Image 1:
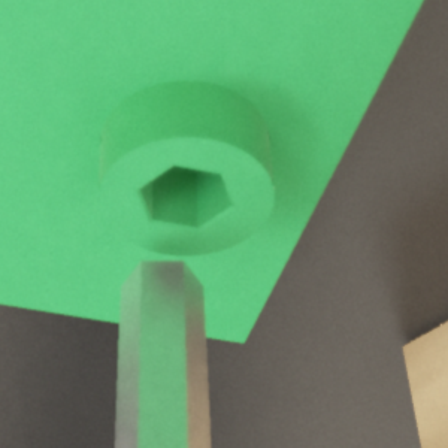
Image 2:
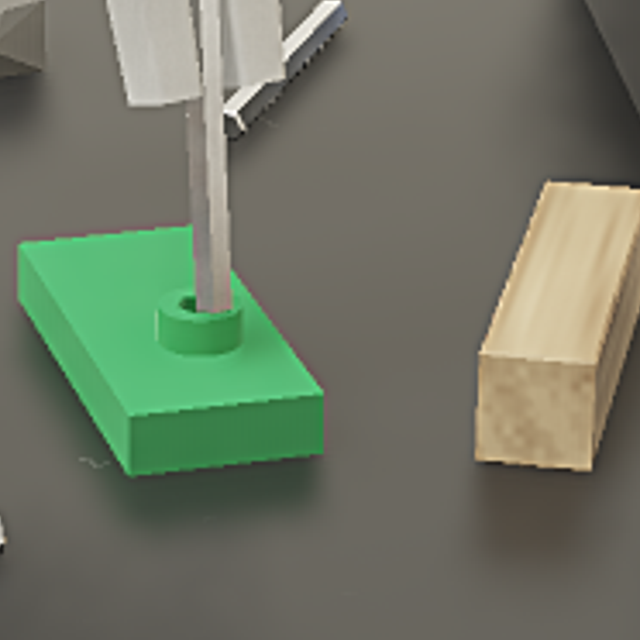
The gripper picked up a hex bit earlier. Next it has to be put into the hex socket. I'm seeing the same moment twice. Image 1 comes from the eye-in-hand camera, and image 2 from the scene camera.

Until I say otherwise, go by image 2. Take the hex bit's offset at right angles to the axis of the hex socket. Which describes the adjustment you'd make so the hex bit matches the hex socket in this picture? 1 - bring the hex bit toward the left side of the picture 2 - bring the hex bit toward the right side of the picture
1
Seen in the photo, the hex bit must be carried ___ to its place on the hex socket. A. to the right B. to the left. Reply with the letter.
B
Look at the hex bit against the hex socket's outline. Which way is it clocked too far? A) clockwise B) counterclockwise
B
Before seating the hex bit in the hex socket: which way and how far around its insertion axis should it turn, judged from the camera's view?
clockwise 15.1°
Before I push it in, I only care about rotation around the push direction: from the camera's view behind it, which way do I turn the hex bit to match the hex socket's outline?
Clockwise
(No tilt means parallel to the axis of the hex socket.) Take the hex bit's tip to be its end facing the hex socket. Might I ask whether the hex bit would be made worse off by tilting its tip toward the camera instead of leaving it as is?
Yes
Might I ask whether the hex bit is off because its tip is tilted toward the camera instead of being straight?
Yes
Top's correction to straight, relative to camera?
5.2° toward the camera.
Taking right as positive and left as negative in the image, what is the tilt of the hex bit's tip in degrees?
3.0°
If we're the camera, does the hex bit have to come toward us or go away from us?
away from us
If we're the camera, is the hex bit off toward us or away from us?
toward us
